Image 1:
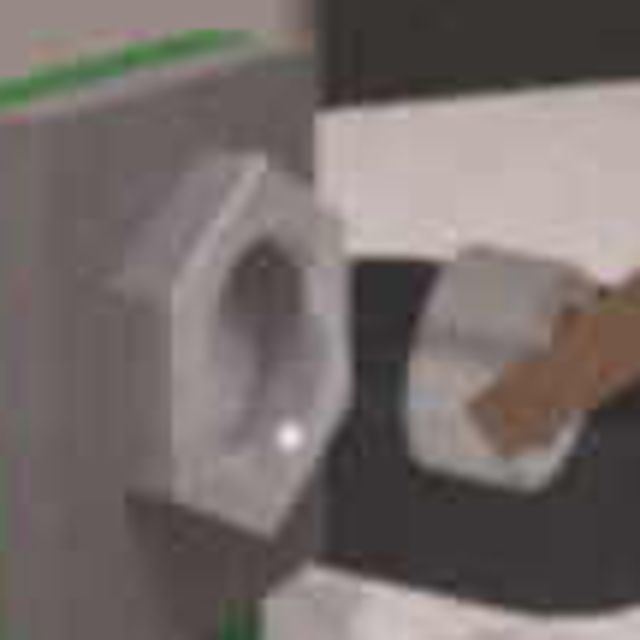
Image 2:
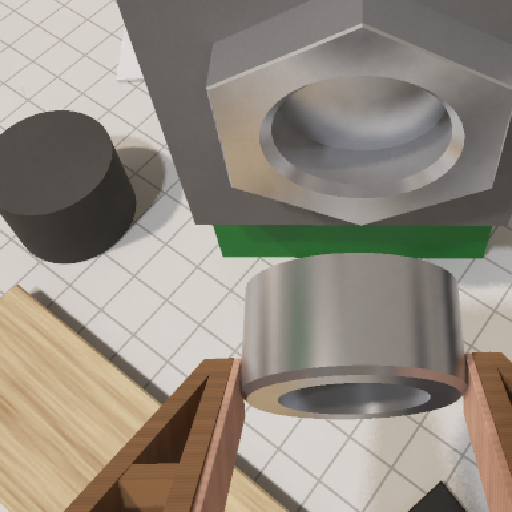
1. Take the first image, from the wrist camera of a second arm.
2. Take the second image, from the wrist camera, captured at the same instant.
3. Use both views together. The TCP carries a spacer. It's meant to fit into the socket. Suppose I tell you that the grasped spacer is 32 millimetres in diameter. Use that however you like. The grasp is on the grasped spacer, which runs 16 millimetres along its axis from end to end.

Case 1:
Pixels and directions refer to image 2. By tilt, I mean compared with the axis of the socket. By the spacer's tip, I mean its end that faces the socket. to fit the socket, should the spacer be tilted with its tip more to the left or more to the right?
right

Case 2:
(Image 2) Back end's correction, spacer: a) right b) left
b

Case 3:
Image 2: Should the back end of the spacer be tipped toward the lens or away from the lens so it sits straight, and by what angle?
Toward the lens, 6°

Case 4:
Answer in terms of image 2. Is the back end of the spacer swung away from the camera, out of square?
Yes
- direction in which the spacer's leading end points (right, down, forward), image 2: [-0.02, -0.87, 0.49]
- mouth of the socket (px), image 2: [361, 143]
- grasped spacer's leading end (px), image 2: [352, 292]
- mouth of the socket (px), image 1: [268, 352]
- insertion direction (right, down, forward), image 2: [0.01, -0.81, 0.58]
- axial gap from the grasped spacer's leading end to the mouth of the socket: 30.9 mm
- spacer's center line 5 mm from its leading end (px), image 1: [487, 361]
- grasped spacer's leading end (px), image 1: [455, 353]
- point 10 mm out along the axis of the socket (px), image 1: [328, 361]

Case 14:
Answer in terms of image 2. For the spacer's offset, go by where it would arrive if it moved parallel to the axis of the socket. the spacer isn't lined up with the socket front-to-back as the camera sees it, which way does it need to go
back, away from the camera

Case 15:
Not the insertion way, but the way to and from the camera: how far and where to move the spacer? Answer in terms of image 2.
4.1 mm farther from the camera
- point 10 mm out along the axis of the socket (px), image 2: [361, 190]
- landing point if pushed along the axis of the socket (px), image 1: [263, 328]
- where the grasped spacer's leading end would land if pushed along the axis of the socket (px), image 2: [354, 129]
